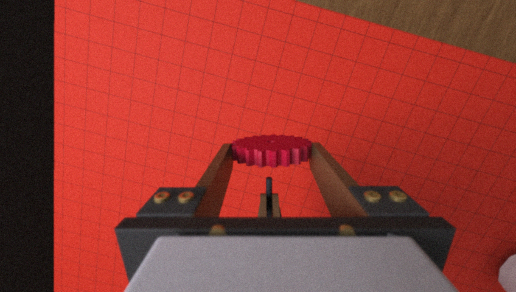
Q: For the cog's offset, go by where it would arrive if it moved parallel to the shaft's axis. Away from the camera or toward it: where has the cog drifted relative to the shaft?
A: Toward it
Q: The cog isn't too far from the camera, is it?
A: No, it isn't.
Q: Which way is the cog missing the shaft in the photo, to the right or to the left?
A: It's missing it to the right.
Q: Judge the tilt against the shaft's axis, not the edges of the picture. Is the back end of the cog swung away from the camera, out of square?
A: Yes
